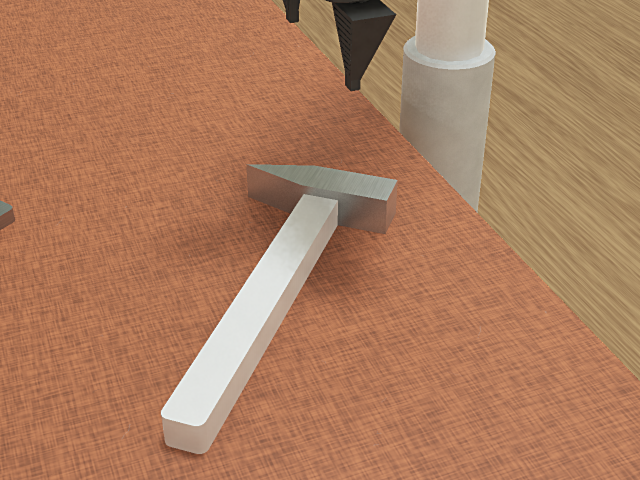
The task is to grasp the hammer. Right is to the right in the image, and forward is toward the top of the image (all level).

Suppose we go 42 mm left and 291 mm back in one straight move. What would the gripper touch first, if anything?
Nothing
